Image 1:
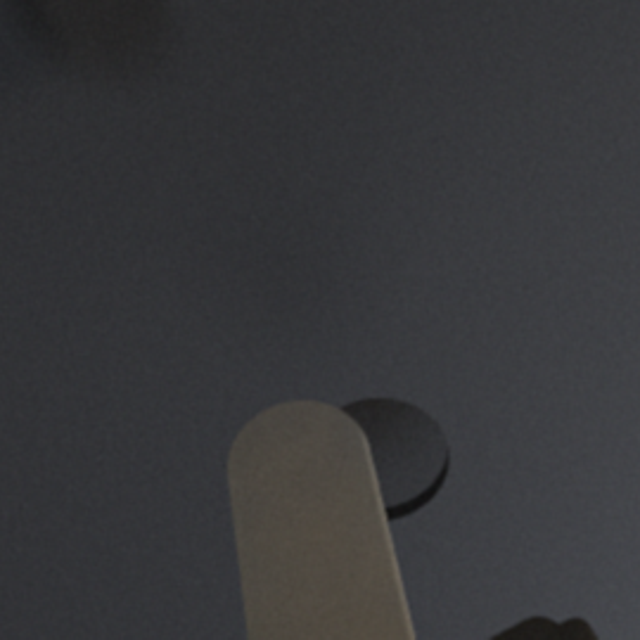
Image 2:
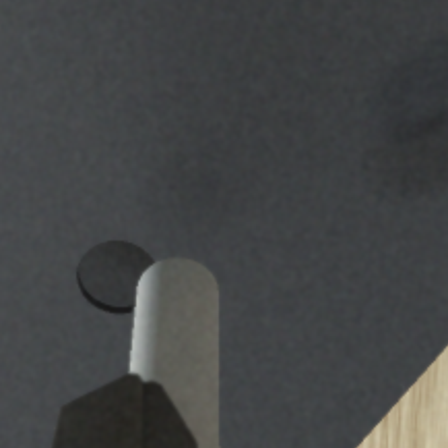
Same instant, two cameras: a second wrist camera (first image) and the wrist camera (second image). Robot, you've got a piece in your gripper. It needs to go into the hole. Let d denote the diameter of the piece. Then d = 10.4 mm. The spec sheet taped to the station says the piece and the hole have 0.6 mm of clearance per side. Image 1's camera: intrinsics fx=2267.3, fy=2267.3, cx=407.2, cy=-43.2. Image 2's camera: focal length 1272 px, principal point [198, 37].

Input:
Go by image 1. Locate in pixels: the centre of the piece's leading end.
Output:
[299, 464]
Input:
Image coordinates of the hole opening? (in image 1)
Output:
[377, 460]
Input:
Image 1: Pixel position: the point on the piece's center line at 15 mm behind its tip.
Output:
[320, 582]
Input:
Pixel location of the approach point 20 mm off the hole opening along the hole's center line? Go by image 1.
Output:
[393, 618]
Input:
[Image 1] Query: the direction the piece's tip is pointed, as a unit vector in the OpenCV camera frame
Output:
[-0.14, -0.32, 0.94]
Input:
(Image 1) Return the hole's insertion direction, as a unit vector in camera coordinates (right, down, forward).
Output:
[-0.07, -0.36, 0.93]
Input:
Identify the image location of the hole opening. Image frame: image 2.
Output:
[118, 277]
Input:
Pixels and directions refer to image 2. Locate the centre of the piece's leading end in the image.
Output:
[177, 292]
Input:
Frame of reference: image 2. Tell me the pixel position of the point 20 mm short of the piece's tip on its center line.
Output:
[173, 394]
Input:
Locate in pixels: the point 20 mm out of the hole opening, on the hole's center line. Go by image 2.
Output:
[100, 358]
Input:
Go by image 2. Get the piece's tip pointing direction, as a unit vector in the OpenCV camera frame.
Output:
[0.01, -0.40, 0.92]
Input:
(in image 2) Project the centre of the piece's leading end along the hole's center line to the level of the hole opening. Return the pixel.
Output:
[184, 241]
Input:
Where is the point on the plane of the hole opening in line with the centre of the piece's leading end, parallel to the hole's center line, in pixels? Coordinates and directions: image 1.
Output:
[294, 364]
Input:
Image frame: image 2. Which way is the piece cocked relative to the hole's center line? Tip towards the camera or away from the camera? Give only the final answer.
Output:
Towards
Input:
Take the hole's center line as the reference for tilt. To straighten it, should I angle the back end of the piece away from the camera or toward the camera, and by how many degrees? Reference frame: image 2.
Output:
Toward the camera, 3.8 degrees
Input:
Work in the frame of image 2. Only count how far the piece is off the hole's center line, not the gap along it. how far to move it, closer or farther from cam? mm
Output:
farther, 7.5 mm
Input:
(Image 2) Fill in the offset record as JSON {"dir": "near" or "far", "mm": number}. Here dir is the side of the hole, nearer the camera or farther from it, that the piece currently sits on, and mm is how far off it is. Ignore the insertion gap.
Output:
{"dir": "near", "mm": 7.5}
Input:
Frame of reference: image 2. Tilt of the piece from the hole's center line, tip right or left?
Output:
Left
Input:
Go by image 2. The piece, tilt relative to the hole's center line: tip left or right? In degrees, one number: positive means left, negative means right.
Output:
+3.1
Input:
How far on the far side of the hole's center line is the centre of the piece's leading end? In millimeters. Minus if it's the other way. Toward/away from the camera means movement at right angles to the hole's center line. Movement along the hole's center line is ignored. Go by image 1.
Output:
-9.4
